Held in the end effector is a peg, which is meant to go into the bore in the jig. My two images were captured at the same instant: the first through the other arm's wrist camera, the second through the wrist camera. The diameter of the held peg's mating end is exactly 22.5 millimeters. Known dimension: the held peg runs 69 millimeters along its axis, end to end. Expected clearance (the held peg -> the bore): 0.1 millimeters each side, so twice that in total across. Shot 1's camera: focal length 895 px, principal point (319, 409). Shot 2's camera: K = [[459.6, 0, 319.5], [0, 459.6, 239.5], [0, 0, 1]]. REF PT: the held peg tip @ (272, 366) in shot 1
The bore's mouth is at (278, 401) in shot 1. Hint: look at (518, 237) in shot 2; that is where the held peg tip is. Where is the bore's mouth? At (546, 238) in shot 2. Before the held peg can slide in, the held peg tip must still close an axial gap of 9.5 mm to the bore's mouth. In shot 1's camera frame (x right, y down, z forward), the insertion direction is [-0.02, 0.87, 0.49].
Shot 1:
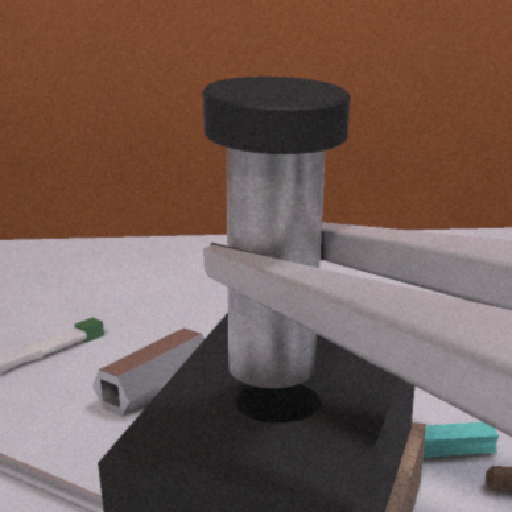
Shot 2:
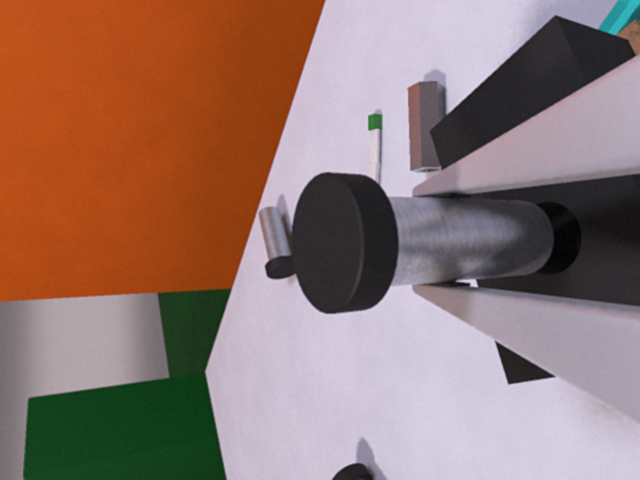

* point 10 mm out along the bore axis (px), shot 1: (278, 367)
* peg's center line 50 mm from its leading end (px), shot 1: (275, 175)
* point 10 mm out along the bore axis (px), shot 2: (524, 238)
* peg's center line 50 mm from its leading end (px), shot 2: (387, 241)
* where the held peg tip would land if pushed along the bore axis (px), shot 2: (539, 237)
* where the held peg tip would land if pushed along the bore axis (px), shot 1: (272, 398)
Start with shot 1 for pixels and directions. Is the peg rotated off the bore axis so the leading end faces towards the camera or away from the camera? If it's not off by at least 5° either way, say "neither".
neither
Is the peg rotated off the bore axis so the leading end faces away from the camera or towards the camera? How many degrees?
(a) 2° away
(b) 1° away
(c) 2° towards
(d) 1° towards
a
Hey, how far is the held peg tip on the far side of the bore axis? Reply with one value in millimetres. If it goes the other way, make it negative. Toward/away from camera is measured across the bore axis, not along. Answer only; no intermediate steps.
1.5
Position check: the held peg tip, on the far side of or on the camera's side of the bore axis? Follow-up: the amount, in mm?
far side, 1.5 mm
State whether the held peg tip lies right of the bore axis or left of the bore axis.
left
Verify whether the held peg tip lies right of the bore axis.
no
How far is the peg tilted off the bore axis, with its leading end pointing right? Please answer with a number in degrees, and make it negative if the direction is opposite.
-1
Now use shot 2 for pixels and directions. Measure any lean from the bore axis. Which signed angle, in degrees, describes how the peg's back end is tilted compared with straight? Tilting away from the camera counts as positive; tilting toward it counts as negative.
-2°
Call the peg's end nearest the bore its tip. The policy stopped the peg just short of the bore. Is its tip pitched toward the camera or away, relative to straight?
Its tip is pitched away from the camera.
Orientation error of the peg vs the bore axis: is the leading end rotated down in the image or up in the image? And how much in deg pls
up, 1°
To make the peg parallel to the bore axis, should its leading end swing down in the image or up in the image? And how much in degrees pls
down, 1°
